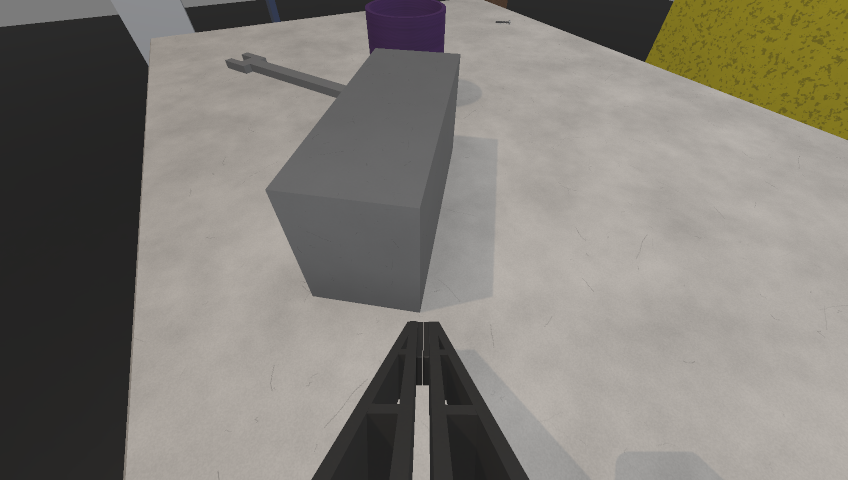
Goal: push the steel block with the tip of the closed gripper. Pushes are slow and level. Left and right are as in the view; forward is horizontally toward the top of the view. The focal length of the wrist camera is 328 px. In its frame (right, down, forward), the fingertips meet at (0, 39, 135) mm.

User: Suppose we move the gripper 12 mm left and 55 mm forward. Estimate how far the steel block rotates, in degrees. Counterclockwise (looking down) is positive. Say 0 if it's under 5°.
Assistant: 0

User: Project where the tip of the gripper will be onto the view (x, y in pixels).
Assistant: (400, 236)
